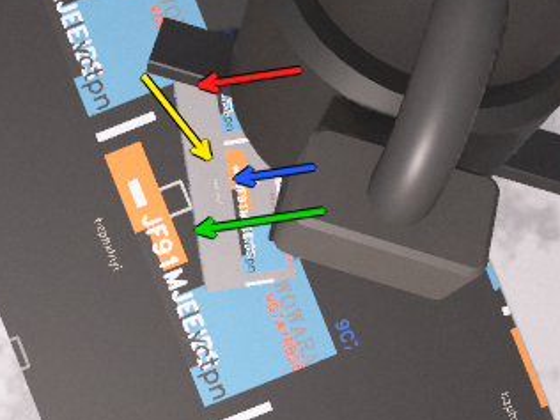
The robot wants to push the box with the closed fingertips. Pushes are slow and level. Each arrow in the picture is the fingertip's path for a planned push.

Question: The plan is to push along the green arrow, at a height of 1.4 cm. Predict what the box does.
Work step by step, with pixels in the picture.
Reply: The push goes from [322, 211] to [198, 230].
In the picture, it goes mostly left.
The center of mass is at [231, 179].
The push's line passes below the center of mass.
Pushing left, below the center of mass, turns it clockwise.
Answer: It slides, and turns clockwise by about 30° (seen from above).
